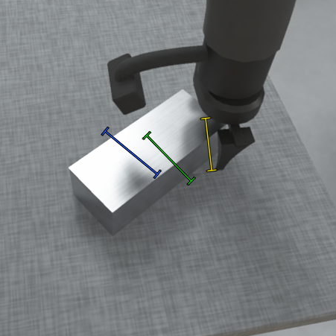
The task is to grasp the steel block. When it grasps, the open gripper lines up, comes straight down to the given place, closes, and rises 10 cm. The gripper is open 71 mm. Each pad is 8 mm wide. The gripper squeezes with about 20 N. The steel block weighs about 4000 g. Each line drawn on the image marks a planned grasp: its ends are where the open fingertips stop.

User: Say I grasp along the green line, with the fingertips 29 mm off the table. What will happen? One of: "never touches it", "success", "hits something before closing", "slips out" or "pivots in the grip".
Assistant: hits something before closing
